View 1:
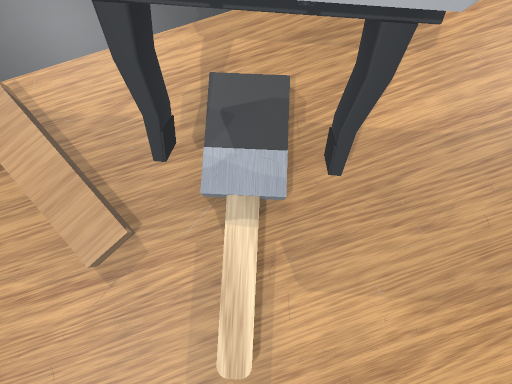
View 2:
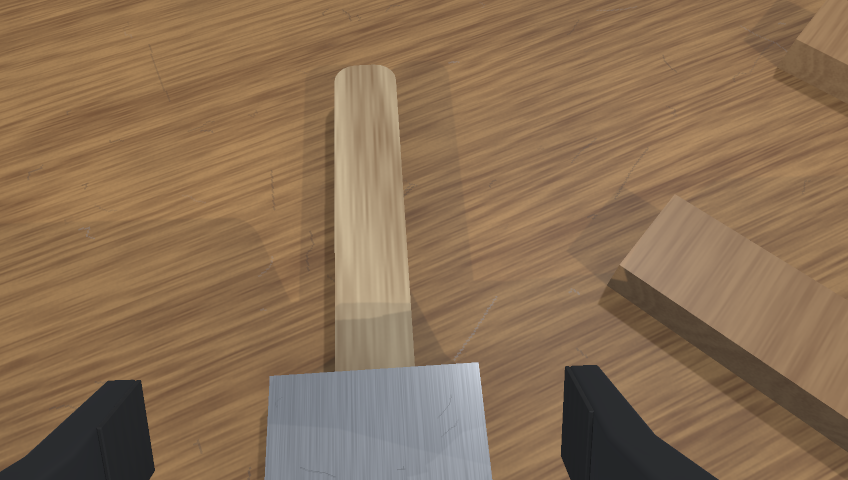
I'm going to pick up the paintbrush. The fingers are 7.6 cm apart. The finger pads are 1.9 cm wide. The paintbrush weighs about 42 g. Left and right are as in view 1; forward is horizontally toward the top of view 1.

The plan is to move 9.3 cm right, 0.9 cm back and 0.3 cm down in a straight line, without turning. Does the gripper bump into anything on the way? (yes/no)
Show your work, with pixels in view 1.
Path of the gripper's tip: [248, 158] to [436, 178]
Height above the table: 3.3 cm to 2.9 cm
Nothing is in the way.
Answer: no
